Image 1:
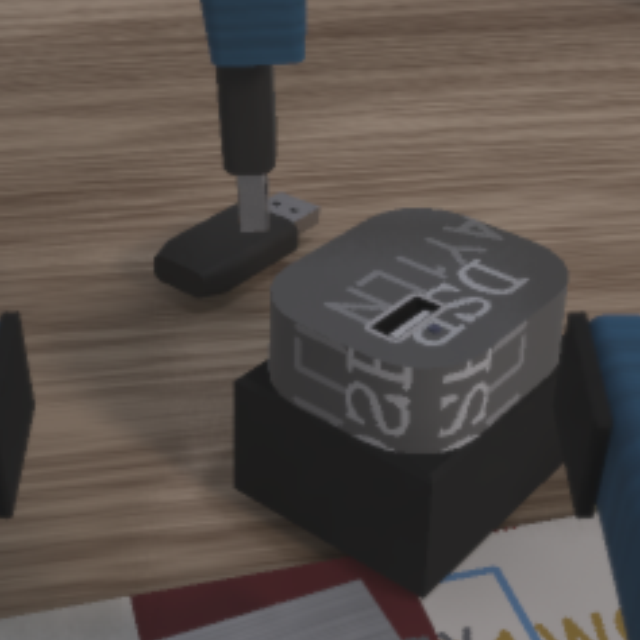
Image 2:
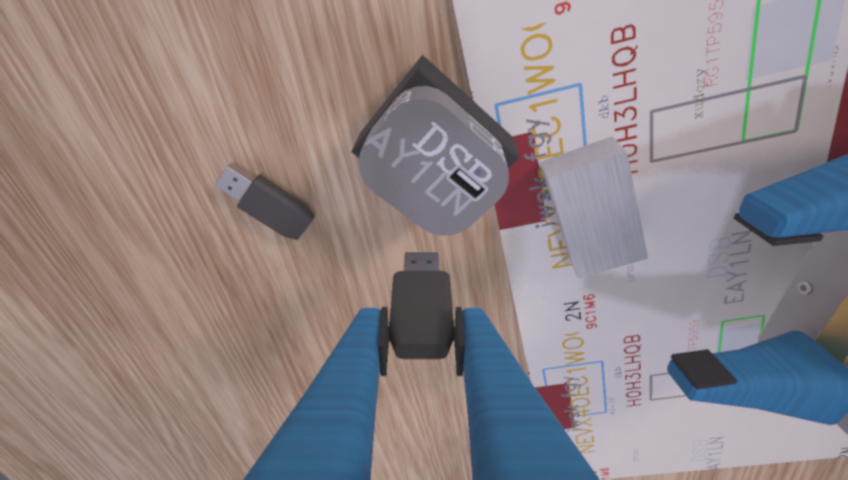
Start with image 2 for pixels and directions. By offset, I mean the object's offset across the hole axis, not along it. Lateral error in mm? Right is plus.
-15 mm
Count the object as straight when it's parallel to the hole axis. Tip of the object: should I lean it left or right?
Right.
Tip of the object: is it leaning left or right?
Left.
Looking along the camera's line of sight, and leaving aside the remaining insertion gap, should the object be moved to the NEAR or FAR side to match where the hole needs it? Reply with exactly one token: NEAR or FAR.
NEAR
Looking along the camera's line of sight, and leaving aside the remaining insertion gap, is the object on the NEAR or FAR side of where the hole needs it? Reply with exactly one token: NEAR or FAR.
FAR
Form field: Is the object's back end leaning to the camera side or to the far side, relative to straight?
The back end leans 4° to the far side.
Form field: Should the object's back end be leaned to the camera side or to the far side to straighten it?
The back end should be leaned 4° to the camera side.
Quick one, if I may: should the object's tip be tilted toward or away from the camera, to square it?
Away
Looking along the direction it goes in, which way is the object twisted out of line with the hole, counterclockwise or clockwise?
It's twisted 40° counterclockwise out of line.
